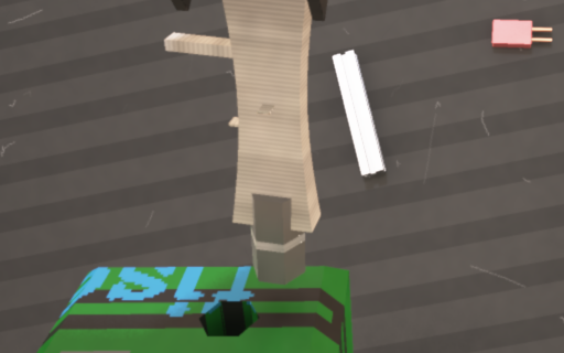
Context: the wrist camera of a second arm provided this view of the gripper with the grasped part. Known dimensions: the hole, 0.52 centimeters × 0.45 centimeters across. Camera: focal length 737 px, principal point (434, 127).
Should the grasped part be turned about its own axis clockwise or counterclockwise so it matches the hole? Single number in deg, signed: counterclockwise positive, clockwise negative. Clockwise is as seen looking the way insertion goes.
+9
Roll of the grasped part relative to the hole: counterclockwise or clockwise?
Clockwise
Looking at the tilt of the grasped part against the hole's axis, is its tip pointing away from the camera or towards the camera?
Away
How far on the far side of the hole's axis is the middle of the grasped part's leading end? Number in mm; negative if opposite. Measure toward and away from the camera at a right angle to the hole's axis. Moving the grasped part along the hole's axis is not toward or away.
+1.8
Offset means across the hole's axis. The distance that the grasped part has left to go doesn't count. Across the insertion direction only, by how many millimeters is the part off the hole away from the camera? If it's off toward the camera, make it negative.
+1.8 mm
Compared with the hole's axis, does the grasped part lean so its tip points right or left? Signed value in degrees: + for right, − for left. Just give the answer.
-3
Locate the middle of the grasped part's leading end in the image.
(279, 269)
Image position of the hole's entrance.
(229, 318)
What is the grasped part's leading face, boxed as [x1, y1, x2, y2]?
[253, 254, 304, 285]
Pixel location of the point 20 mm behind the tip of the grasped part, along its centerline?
(271, 56)
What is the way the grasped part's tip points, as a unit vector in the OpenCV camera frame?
[-0.06, 0.89, 0.45]
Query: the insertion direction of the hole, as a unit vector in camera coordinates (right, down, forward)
[-0.01, 0.90, 0.44]
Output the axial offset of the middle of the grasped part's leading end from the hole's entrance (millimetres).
2.9 mm
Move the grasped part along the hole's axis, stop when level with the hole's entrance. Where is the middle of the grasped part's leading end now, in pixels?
(281, 295)
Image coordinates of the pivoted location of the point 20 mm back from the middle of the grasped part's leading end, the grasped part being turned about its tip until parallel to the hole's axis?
(257, 54)
